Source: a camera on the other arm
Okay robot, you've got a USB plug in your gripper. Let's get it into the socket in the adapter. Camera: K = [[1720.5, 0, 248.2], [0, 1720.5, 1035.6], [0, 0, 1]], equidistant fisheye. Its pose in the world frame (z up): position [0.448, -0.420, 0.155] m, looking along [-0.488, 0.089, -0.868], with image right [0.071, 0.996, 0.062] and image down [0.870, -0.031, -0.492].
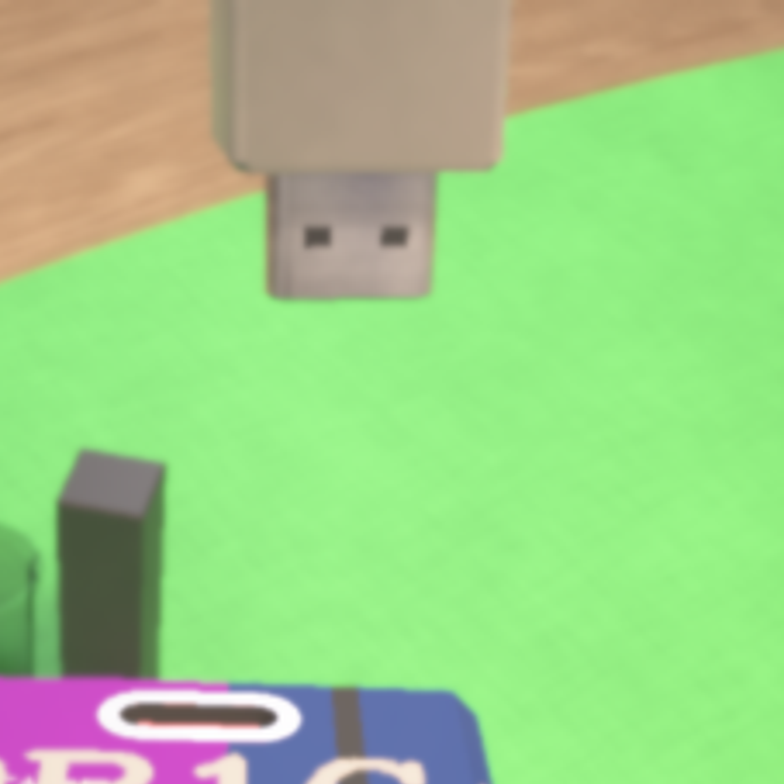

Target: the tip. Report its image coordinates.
[349, 295]
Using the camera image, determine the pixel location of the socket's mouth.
[199, 716]
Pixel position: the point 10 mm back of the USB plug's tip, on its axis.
[354, 95]
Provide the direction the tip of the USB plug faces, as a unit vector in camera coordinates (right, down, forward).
[0.00, 0.76, 0.66]
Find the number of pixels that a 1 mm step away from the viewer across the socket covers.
8.9
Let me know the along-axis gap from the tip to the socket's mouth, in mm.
23.8
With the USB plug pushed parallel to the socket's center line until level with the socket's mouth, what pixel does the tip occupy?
[322, 719]
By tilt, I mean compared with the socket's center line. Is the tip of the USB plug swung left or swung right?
It's swung right.
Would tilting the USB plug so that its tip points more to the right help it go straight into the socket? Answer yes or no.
no
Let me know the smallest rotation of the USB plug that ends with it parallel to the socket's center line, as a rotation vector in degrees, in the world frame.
[-2, -1, -1]
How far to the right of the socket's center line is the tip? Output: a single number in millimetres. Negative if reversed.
+6.7
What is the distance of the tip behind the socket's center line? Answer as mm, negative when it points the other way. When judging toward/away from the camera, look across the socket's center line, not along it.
+0.2
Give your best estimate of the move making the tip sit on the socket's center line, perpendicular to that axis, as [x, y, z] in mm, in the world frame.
[-0.5, -6.7, -0.2]
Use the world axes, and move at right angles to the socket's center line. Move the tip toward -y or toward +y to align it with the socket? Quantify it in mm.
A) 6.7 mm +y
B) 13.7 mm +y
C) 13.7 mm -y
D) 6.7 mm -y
D
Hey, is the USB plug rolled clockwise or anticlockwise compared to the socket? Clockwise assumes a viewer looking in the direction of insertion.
anticlockwise
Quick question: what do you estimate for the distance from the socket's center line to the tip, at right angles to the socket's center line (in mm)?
6.7
